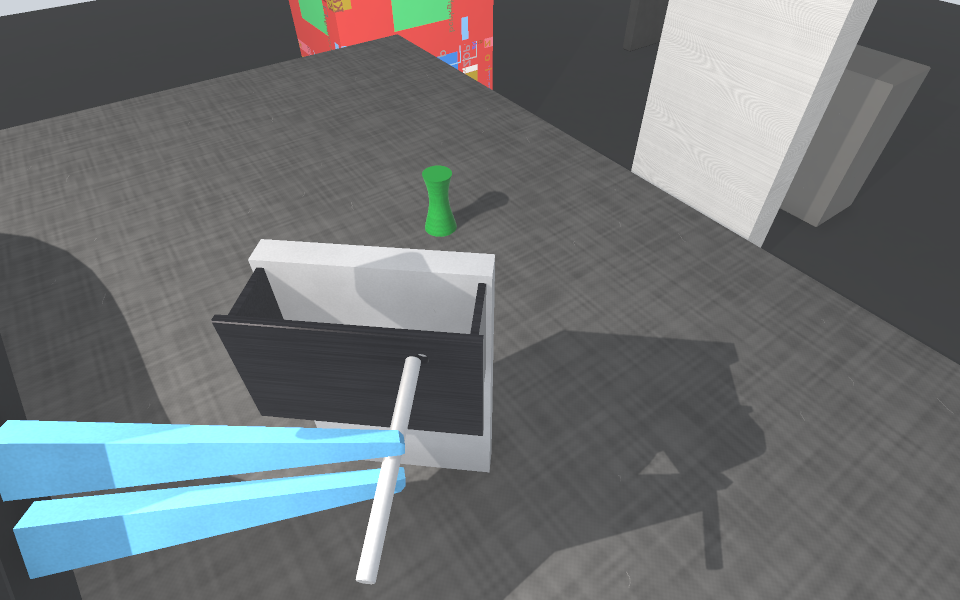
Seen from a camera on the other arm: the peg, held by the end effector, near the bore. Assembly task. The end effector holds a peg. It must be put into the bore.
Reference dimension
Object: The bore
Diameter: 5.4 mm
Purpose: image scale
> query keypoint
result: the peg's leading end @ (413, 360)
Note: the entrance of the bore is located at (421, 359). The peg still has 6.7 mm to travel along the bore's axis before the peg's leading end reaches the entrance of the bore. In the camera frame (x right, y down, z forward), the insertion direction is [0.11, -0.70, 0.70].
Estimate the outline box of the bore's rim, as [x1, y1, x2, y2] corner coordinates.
[413, 354, 429, 364]

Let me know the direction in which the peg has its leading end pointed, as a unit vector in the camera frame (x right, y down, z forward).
[0.11, -0.79, 0.61]

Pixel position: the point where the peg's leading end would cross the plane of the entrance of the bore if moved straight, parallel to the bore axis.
(417, 344)

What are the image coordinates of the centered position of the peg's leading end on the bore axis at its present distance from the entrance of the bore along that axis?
(417, 374)

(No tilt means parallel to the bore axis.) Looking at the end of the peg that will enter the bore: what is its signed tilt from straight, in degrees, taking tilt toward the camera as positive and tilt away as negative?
7°

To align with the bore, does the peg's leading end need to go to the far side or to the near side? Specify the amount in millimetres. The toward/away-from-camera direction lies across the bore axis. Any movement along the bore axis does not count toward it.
far side, 7.4 mm

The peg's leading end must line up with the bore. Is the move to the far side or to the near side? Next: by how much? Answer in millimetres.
far side, 7.4 mm

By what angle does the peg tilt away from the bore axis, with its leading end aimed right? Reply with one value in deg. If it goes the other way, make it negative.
-1
